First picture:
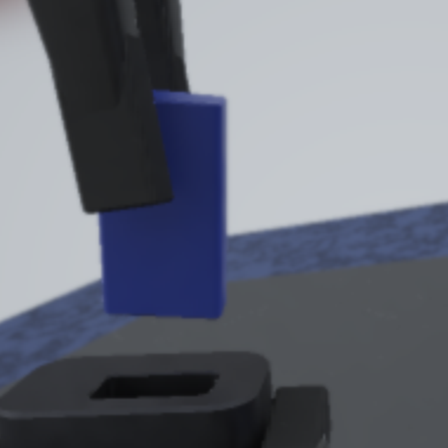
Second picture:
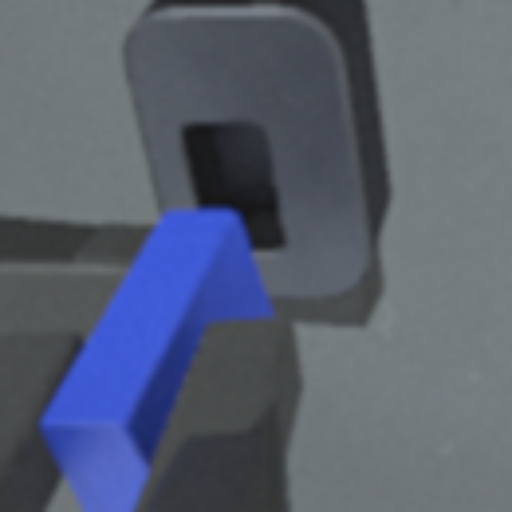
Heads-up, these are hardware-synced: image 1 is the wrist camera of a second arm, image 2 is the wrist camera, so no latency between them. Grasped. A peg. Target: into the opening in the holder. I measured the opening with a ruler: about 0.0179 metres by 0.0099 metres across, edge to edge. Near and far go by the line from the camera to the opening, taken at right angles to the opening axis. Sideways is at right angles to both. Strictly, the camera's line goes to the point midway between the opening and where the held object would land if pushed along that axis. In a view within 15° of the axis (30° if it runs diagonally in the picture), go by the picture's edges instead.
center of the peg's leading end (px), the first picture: (167, 306)
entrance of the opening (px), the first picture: (155, 384)
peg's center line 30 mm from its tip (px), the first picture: (161, 101)
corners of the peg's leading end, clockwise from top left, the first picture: (116, 292), (227, 298), (220, 320), (101, 314)
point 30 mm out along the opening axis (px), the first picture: (129, 188)
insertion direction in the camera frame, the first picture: [0.03, 0.95, 0.30]
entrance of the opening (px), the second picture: (233, 190)
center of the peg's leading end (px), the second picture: (220, 268)
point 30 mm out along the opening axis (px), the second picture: (156, 346)
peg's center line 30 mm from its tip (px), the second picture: (113, 477)
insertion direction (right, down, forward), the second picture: [0.02, -0.52, 0.85]
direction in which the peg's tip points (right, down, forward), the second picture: [0.11, -0.62, 0.78]
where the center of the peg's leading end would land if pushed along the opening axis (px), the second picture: (247, 211)
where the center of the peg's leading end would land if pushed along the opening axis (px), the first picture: (176, 380)
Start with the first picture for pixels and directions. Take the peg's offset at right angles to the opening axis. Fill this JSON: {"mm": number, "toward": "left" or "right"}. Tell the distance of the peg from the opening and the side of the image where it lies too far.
{"mm": 3.1, "toward": "right"}
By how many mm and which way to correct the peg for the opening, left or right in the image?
3.1 mm left
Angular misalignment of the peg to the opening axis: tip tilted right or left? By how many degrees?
left, 5°
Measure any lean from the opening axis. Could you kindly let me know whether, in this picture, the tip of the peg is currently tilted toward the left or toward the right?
The tip is tilted toward the left.
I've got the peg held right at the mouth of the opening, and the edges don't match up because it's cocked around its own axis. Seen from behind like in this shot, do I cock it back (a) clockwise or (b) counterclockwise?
a
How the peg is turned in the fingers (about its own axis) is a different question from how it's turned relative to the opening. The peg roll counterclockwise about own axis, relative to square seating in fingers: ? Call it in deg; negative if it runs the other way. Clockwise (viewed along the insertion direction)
5
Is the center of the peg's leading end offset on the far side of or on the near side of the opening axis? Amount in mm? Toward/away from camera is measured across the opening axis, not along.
far side, 0.3 mm
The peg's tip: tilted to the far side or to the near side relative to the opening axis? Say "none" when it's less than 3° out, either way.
far side
